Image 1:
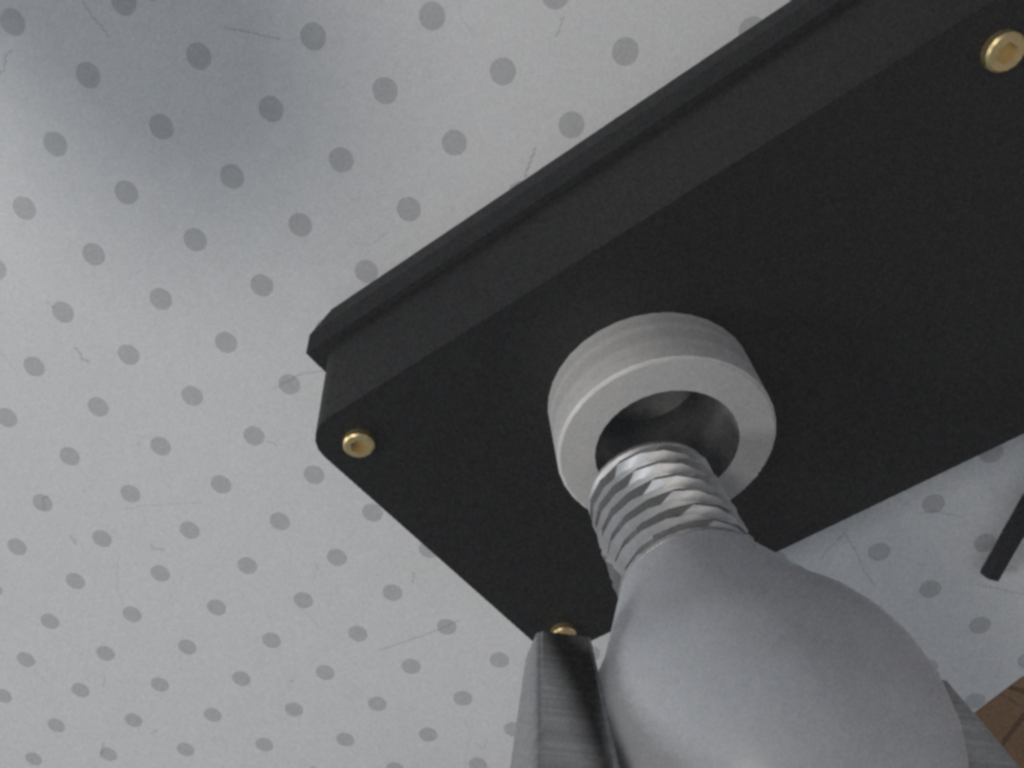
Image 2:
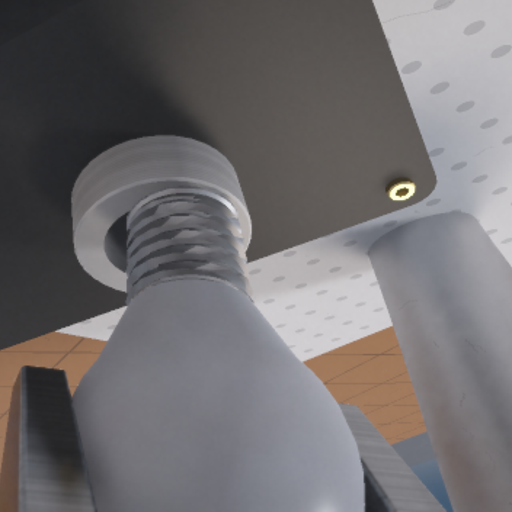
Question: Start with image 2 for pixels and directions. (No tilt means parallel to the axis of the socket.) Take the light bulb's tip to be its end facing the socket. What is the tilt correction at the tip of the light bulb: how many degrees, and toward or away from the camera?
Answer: 2° away from the camera
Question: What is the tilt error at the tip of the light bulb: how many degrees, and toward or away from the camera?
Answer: 2° toward the camera
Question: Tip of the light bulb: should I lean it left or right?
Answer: Left.
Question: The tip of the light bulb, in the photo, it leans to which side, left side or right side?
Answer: right
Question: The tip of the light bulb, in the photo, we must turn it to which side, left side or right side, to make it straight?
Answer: left
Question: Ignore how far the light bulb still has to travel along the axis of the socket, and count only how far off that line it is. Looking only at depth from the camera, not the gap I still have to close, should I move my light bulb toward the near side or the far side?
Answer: Toward the far side.
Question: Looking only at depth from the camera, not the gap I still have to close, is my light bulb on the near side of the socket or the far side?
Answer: It's on the near side.
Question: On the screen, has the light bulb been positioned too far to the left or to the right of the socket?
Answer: It has been positioned too far to the right.
